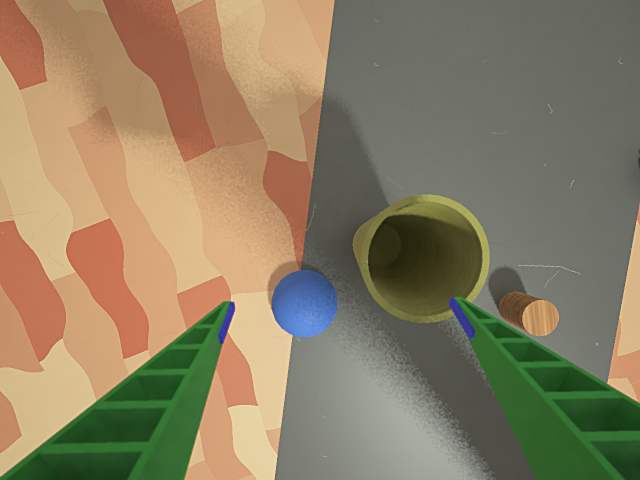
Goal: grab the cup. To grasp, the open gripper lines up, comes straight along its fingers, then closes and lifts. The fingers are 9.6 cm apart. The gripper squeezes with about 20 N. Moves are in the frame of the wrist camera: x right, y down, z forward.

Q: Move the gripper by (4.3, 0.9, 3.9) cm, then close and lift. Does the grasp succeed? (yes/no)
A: no

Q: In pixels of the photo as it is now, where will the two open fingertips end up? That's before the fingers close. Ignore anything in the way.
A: (328, 304) and (492, 301)

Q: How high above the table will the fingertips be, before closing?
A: 8.9 cm

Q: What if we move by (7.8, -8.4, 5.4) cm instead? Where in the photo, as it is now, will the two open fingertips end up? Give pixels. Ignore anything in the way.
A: (383, 152) and (533, 150)

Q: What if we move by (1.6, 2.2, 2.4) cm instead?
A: (279, 335) and (460, 332)

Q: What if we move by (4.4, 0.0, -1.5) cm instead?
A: (336, 313) and (577, 308)

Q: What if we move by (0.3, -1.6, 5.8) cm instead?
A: (266, 259) and (414, 257)

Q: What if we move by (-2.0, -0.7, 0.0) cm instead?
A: (189, 289) and (403, 286)

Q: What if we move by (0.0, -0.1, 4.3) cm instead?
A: (256, 286) and (417, 283)

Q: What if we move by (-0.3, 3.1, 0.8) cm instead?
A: (233, 367) and (435, 363)
